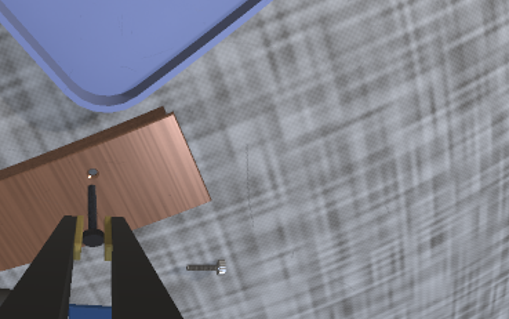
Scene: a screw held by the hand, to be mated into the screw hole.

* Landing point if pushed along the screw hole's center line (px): (93, 165)
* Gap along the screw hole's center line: 14 mm
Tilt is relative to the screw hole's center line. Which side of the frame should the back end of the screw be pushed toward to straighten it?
Left
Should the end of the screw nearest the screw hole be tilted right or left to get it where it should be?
right
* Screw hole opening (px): (92, 173)
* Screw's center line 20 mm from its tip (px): (93, 235)
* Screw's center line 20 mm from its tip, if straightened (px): (89, 222)
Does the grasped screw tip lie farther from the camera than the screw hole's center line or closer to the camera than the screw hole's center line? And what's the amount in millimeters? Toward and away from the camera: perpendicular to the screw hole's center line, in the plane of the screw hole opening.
Closer, 4 mm
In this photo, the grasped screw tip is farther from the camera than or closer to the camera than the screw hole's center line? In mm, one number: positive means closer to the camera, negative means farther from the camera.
4
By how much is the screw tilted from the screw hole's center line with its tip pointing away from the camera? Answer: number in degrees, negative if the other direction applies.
-16
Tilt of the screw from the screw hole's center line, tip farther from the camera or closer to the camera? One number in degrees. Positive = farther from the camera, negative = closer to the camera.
-16
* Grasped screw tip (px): (91, 187)
